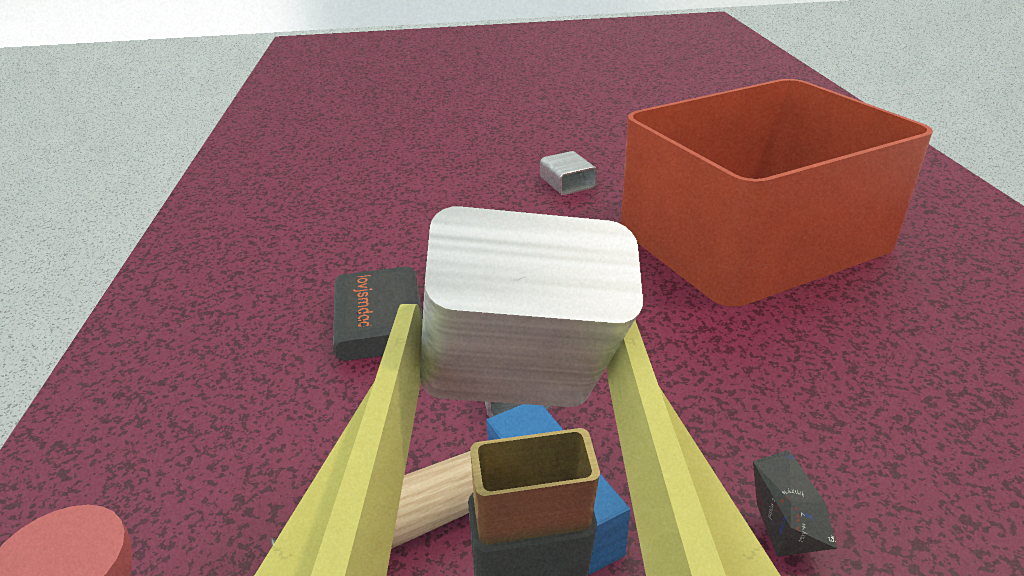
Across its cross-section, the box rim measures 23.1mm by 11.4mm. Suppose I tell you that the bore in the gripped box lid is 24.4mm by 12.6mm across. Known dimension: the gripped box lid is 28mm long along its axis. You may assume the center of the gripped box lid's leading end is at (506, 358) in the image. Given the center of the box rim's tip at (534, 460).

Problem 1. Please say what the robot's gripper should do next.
Swing the gripped box lid's back end 8° left and 14° farther from the camera, pivoting on its leading end. Twist it 9° counterclockwise, as seen from its back end. Shift the gripped box lid 5 mm right and 2 mm closer to the camera. Then slide it straight on.
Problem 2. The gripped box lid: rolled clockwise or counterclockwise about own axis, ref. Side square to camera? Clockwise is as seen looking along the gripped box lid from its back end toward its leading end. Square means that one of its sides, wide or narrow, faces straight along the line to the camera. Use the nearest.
counterclockwise
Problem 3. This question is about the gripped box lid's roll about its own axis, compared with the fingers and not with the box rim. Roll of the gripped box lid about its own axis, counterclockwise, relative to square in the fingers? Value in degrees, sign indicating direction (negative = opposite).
-1
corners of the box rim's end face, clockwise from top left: (469, 443), (587, 426), (602, 478), (476, 497)
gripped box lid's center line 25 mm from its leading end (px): (531, 277)
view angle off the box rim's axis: 31°
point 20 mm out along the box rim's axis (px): (537, 396)
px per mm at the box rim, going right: 5.3
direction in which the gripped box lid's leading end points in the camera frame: [-0.13, 0.51, 0.85]
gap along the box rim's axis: 28 mm
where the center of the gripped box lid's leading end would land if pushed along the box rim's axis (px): (507, 451)
